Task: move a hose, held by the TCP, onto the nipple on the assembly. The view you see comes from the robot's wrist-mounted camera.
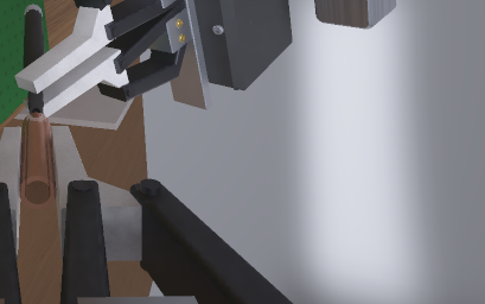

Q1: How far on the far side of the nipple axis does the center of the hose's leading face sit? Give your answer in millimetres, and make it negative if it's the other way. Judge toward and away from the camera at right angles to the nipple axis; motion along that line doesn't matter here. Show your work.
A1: Leading end at (36, 125), nipple at (35, 111)
Gap along the axis ≈ 8.9 mm
Pushed straight on, it lands at (35, 112)
Its miss has a component of 0.0 px farther from the camera
Scale that way ≈ 2.36 px/mm
Offset = 0.0 / 2.36 = 0.0 mm
So: 0.0
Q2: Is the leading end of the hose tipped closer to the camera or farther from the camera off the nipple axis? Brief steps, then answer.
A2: Leading end at (36, 125)
30 mm back along its center line: (37, 167)
If it were straight, that would be at (37, 181)
The difference has a component of 12.6 px closer to the camera
At about 2.88 px/mm, that's 12.6 / 2.88 = 4.4 mm
Its tail end leans asin(4.4 / 30) = 8° that way, so its leading end points farther from the camera
So: Farther
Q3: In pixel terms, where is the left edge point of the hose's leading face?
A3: (22, 125)
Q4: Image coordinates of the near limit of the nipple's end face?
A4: (35, 106)
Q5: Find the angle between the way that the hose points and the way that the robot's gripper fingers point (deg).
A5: 3°
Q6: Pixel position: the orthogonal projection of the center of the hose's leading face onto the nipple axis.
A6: (36, 124)
